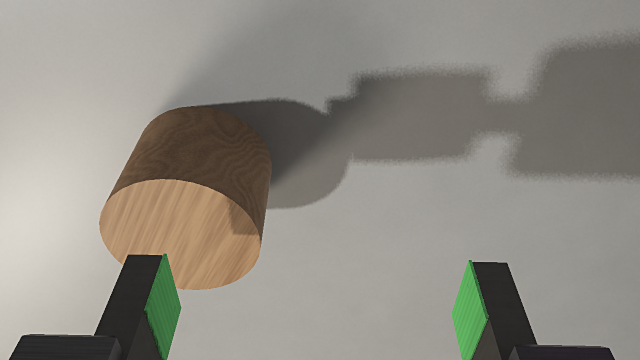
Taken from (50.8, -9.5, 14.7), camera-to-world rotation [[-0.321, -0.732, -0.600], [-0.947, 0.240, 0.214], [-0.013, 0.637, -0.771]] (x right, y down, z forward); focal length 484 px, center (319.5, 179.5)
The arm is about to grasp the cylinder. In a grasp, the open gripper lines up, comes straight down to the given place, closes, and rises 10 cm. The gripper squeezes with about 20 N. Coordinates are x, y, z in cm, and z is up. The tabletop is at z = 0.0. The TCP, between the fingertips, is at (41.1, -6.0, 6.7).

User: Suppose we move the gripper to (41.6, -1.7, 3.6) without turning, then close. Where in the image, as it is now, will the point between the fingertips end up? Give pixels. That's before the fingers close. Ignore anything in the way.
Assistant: (190, 225)

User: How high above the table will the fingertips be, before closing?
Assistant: 3.6 cm

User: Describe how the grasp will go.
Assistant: It's held firmly, and lifts cleanly.

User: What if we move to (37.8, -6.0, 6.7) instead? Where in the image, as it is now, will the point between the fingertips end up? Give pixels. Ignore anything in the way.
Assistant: (352, 350)

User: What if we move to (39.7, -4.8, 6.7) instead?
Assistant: (294, 323)

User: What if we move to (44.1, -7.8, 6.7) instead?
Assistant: (349, 186)

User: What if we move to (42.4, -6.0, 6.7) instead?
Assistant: (299, 255)

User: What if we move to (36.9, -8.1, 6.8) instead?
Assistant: (427, 358)

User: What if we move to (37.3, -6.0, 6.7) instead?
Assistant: (357, 359)

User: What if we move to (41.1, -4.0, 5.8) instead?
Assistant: (251, 273)
